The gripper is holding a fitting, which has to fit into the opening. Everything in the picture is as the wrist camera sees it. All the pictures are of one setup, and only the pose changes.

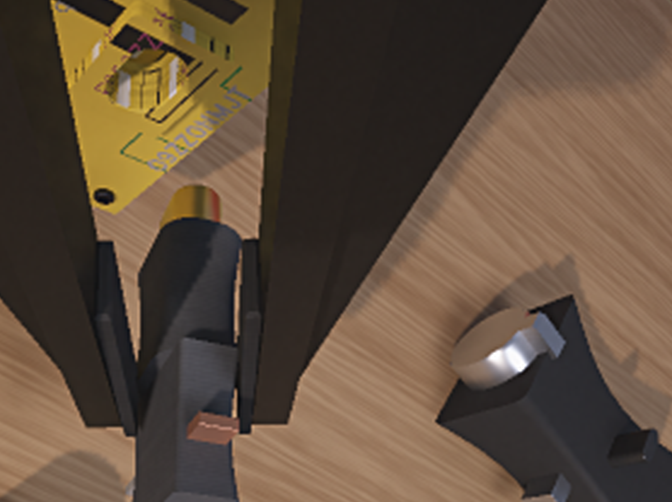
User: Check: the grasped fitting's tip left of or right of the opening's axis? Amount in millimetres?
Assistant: Right, 8 mm
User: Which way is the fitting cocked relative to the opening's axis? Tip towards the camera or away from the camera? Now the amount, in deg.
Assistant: Away, 8.3°
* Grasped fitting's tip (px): (190, 212)
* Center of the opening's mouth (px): (146, 82)

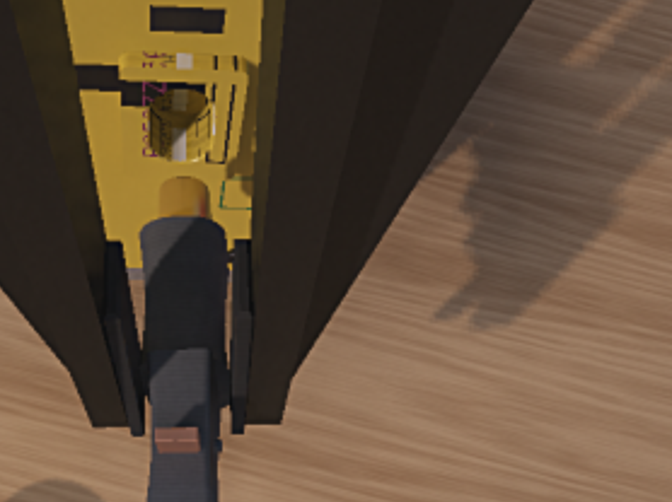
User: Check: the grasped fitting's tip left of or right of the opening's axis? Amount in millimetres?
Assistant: Right, 1 mm
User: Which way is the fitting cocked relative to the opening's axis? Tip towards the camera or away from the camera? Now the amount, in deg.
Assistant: Towards, 2.3°
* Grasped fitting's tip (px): (185, 202)
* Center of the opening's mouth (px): (181, 128)

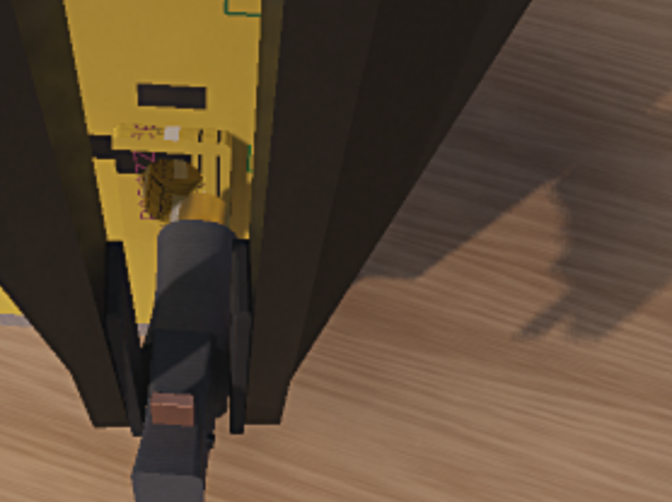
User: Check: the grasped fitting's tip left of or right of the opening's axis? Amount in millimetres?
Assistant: Right, 5 mm
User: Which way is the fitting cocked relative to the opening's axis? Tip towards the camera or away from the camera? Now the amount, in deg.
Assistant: Away, 4.3°
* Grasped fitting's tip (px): (204, 223)
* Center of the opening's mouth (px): (174, 195)

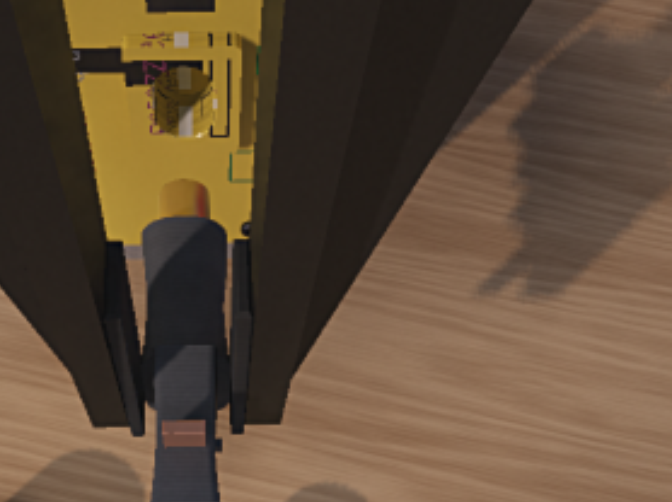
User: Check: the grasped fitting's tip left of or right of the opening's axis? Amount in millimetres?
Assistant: 0 mm
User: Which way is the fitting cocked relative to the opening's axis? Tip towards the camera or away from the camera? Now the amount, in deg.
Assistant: 0.0°
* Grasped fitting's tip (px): (185, 206)
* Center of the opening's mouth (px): (184, 104)

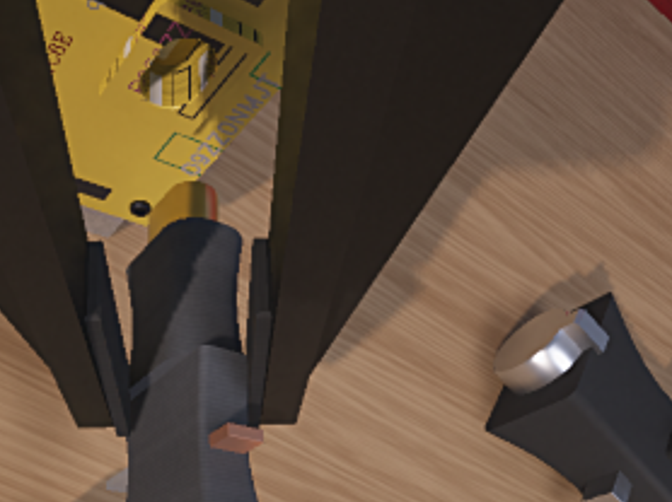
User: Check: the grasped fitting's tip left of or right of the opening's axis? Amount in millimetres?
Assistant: Right, 1 mm
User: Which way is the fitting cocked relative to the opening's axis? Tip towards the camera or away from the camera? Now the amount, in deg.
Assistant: 0.0°
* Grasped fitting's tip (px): (182, 206)
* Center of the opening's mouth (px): (177, 75)

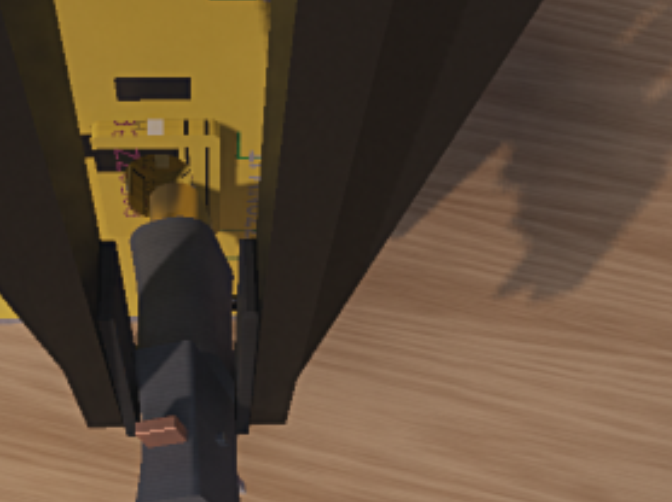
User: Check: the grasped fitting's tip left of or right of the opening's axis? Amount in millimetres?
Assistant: Right, 3 mm
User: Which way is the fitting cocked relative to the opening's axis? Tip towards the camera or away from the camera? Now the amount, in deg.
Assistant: Away, 1.8°
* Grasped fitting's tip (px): (181, 209)
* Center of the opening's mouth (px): (160, 189)
